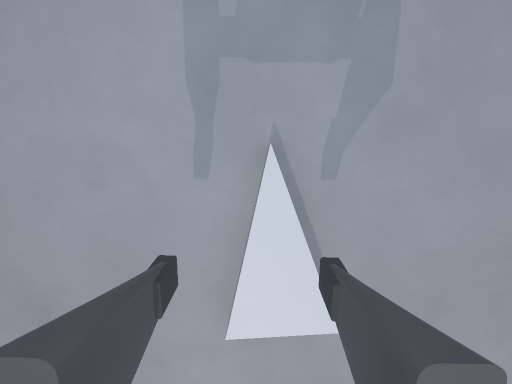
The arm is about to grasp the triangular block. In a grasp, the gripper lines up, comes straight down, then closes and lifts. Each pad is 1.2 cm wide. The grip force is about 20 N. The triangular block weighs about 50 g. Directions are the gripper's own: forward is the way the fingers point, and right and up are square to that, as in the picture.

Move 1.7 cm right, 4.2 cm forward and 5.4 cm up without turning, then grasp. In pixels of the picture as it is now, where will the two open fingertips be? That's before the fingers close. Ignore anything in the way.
(226, 141) and (340, 142)

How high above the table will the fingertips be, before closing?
0.7 cm

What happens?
It's held firmly, and lifts cleanly.
